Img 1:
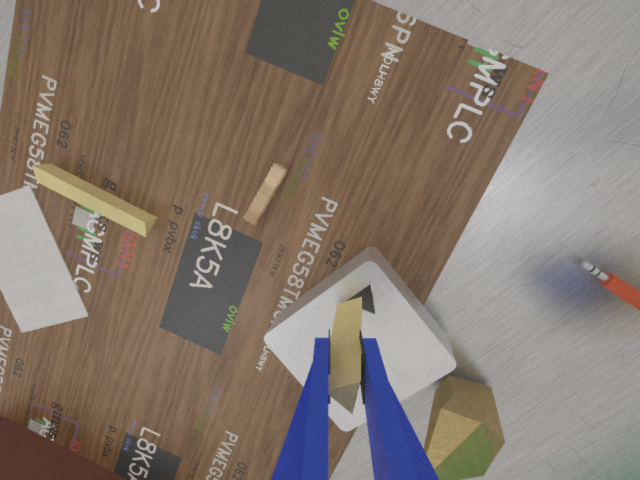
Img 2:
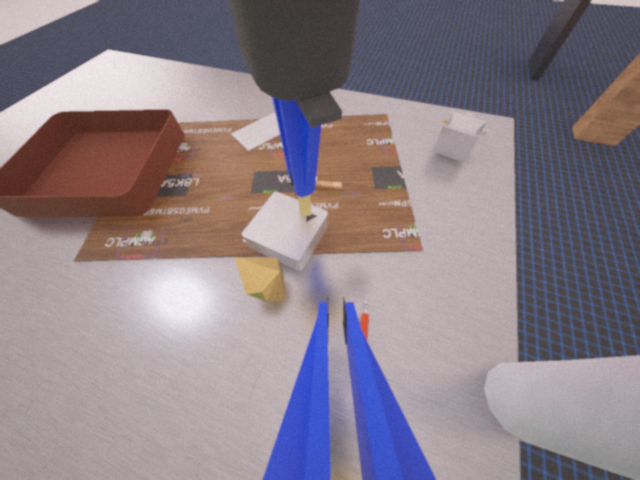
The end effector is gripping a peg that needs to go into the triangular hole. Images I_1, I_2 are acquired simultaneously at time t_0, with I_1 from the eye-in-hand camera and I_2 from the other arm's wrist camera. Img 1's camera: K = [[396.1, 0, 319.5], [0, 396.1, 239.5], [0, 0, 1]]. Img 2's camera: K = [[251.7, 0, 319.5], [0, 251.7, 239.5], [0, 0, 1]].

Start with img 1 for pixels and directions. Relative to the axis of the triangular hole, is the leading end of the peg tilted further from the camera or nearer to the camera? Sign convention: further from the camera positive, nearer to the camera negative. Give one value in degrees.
1
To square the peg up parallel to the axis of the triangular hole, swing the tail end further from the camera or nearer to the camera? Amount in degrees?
Further, 1°
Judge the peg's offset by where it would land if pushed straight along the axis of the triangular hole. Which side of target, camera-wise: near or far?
Far.
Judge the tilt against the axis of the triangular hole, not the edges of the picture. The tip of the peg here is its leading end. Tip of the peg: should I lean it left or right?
Right.
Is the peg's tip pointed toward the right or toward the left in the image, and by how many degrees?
Toward the left, 2°
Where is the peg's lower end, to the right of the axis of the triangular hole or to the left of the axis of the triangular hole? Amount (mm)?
Left, 5 mm
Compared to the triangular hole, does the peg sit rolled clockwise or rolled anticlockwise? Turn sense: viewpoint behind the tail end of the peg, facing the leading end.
Clockwise
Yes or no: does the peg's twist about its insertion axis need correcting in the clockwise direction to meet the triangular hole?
No
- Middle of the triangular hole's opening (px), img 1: [363, 300]
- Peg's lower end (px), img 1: [351, 306]
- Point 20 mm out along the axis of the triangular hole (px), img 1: [361, 318]
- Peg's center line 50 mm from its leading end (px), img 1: [347, 361]
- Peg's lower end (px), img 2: [305, 213]
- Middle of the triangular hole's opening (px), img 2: [309, 216]
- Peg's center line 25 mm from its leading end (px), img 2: [303, 199]
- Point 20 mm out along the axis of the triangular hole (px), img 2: [308, 204]
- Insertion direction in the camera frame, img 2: [0.03, 0.52, 0.85]
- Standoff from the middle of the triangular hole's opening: 1 mm
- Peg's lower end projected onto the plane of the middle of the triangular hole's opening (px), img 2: [305, 213]
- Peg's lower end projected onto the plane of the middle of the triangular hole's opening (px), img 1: [351, 306]
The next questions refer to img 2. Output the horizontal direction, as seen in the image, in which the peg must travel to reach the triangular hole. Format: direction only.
right
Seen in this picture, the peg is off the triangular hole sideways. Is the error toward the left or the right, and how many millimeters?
Toward the left, 5 mm
